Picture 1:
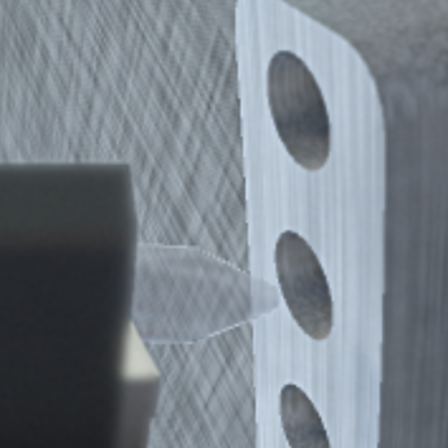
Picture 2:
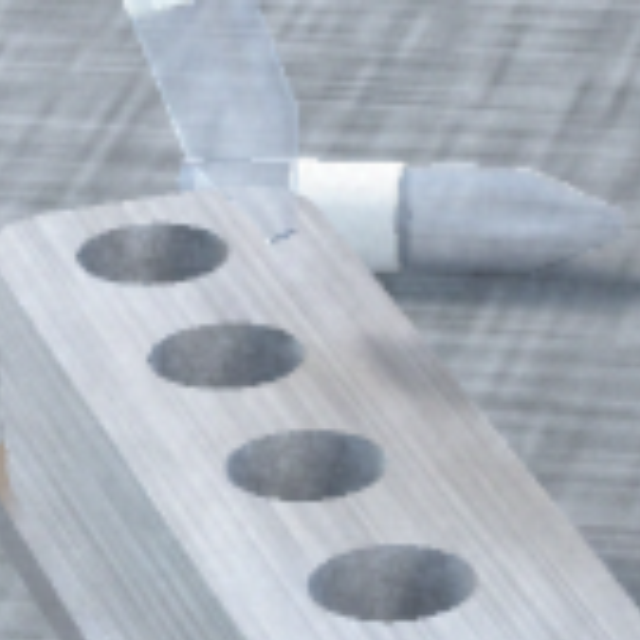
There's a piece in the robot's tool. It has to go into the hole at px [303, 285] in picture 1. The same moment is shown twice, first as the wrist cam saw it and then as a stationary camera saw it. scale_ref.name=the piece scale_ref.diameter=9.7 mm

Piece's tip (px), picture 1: [275, 298]
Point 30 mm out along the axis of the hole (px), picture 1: [50, 374]
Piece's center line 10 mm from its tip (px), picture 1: [181, 294]
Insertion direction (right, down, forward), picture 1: [0.94, -0.28, 0.20]
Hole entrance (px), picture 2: [226, 355]
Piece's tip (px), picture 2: [282, 236]
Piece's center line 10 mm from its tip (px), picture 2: [236, 118]
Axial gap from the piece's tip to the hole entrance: 7 mm
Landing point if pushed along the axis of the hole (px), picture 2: [287, 318]
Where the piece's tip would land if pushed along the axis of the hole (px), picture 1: [334, 277]
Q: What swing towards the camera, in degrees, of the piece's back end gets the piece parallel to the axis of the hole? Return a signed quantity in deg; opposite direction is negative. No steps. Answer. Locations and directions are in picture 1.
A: 2
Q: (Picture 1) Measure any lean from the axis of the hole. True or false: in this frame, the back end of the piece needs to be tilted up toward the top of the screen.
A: False
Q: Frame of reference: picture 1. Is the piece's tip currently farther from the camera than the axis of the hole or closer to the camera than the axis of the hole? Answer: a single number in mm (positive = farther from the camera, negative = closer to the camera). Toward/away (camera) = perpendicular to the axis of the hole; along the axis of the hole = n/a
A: -8
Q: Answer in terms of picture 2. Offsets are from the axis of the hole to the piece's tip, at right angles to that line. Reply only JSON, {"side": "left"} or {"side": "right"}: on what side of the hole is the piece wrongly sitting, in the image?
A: {"side": "right"}
